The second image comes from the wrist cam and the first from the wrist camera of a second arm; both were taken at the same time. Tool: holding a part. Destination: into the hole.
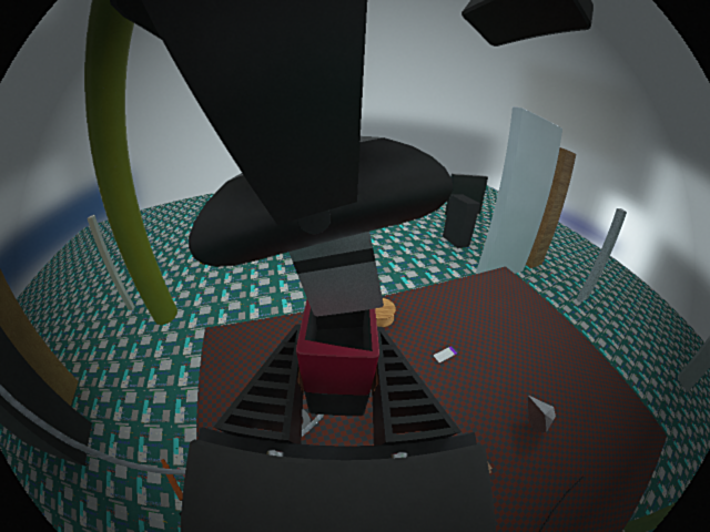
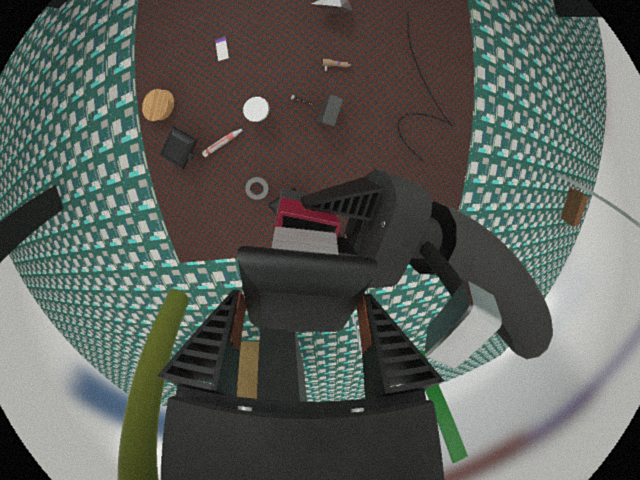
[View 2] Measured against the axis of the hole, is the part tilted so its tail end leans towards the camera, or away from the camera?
Away
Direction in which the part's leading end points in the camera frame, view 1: [0.21, 0.83, 0.52]
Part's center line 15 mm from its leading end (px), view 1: (334, 249)
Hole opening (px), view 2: (306, 236)
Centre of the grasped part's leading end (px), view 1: (344, 285)
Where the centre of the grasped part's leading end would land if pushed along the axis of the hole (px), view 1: (343, 307)
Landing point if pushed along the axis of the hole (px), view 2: (302, 234)
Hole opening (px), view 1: (339, 312)
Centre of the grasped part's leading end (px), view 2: (303, 242)
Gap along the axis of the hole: 11.1 mm
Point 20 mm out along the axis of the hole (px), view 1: (341, 269)
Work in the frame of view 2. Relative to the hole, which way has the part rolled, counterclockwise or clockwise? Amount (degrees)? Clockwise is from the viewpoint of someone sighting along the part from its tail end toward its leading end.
7° counterclockwise
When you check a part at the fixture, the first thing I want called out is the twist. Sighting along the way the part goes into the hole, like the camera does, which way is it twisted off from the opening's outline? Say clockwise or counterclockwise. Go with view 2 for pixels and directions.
counterclockwise
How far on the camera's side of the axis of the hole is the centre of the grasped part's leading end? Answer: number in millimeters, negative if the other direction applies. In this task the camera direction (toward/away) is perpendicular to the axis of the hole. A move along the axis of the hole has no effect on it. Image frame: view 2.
2.2
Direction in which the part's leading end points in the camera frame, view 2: [-0.03, -0.69, 0.72]
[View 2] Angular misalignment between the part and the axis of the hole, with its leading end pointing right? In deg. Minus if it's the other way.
7
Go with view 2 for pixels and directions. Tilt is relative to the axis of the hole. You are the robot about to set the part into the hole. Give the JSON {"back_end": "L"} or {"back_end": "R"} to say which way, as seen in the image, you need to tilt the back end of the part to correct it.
{"back_end": "R"}
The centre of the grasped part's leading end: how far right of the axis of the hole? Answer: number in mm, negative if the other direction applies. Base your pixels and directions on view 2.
-2.3
